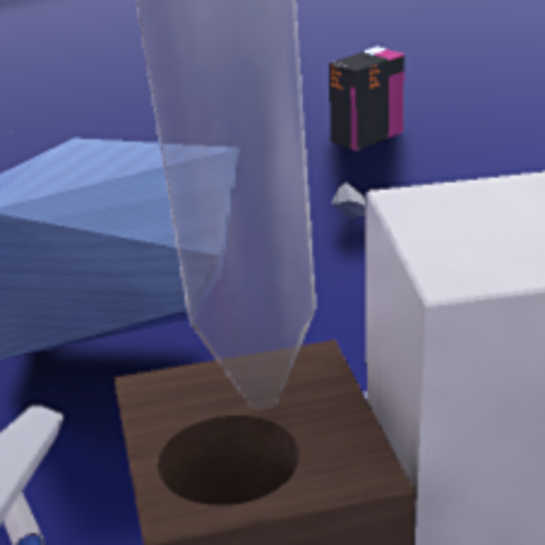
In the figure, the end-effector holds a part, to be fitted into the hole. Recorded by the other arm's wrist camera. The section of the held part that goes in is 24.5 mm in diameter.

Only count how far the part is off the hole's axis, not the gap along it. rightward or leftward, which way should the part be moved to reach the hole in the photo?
leftward
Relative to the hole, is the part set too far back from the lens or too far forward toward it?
Too far back from the lens, 12.3 mm.
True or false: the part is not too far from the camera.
False
